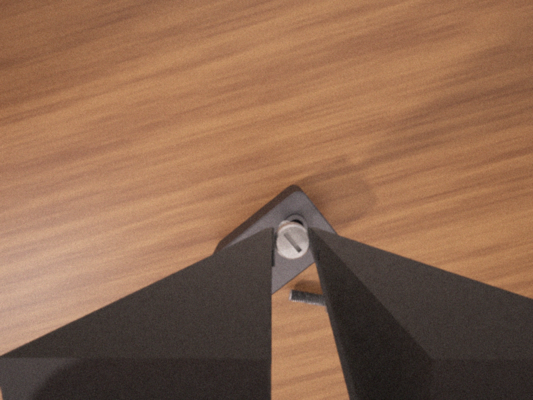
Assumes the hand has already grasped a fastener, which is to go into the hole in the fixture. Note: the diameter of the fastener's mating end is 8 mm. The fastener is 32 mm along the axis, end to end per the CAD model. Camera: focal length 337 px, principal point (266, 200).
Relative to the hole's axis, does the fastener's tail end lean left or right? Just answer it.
Right
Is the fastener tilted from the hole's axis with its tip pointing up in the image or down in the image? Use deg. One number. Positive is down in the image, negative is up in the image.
2
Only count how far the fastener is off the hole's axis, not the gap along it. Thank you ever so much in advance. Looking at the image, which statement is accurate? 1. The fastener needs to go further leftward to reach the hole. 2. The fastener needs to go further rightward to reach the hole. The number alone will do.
2
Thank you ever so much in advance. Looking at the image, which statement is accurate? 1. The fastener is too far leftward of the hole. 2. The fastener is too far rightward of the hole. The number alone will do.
1
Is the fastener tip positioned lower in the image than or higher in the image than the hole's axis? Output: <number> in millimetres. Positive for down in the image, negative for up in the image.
-1.4
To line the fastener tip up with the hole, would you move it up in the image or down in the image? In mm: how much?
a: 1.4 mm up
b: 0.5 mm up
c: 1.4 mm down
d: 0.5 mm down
c
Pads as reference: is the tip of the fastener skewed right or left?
Left
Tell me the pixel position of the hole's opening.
(295, 227)
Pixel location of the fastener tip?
(286, 227)
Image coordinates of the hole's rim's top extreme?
(295, 219)
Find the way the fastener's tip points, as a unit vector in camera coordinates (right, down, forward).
[-0.03, -0.11, 0.99]
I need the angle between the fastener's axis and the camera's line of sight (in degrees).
12°
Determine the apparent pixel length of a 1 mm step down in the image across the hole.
1.8
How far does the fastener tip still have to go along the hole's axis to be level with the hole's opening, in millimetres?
Can't tell exactly when looking along the axis: about 2 to 21 mm. A side view would settle it.
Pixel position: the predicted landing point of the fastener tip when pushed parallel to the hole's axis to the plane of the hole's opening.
(285, 224)
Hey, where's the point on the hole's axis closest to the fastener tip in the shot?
(297, 230)
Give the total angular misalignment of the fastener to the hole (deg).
3°
